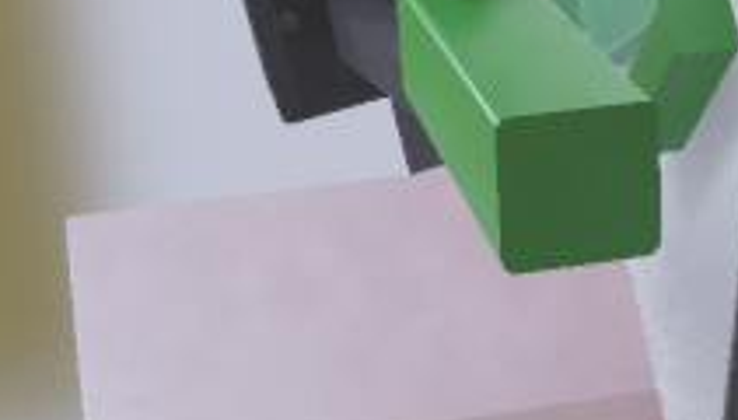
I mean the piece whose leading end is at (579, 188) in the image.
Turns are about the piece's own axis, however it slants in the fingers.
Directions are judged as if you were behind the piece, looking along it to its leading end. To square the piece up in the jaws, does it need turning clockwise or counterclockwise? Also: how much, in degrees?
Clockwise, 9.4°
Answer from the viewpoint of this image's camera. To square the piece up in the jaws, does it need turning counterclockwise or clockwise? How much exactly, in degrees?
Counterclockwise, 9.4°
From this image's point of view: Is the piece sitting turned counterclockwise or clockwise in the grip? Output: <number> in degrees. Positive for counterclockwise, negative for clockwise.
-9.4
